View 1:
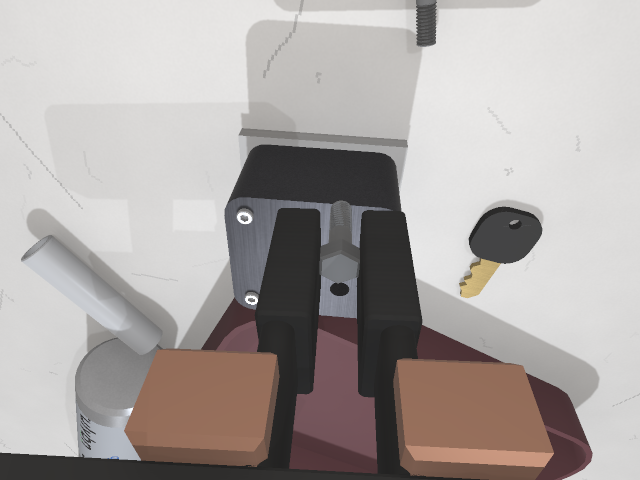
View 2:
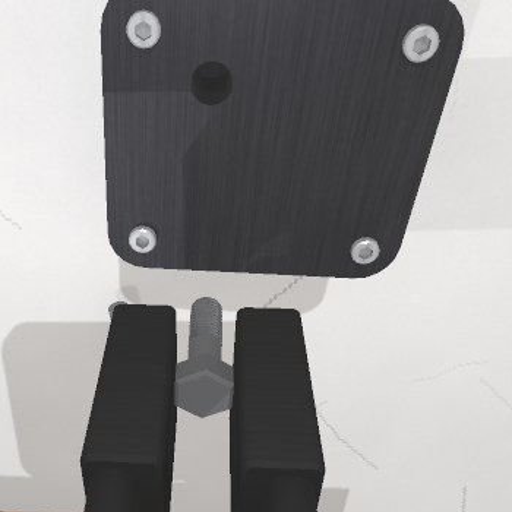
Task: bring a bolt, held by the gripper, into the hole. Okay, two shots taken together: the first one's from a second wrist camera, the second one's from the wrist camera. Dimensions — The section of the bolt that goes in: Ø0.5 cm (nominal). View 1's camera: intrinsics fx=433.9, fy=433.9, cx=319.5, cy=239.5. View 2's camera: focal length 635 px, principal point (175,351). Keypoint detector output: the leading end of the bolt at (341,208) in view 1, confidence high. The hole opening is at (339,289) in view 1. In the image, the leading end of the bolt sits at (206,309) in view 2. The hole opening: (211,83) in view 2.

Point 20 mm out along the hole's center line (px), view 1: (336,346)
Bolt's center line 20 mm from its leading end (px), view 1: (339,269)
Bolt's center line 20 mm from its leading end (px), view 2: (203,397)
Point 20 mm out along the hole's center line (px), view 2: (213,144)
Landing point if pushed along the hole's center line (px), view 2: (206,286)
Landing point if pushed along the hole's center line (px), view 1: (342,194)
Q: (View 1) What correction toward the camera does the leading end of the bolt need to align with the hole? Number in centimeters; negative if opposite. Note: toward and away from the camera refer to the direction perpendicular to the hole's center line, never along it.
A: -3.22
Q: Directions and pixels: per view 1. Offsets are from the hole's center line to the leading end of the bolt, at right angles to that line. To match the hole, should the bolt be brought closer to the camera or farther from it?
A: Farther
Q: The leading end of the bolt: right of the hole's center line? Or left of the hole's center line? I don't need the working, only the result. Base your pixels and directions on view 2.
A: Left
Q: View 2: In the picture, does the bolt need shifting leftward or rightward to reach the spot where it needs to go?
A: It needs shifting rightward.
